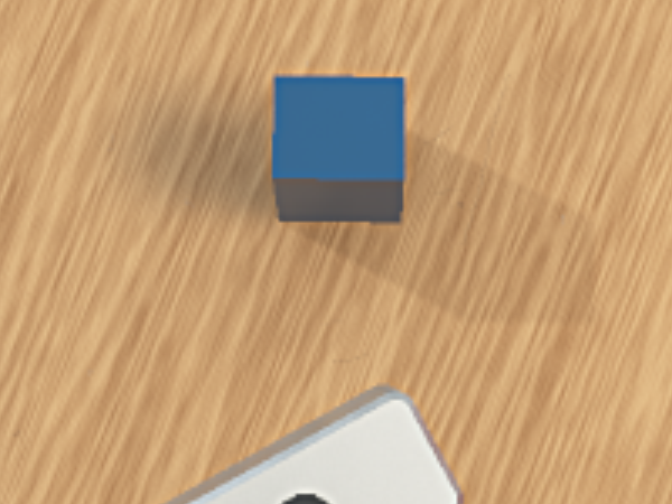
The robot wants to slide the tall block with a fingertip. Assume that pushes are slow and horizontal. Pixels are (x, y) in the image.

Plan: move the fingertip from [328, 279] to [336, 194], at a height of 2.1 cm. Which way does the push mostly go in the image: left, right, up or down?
up

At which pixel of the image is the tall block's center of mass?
[339, 151]

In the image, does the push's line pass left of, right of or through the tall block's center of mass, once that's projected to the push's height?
Through it

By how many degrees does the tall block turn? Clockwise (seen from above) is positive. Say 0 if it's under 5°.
0
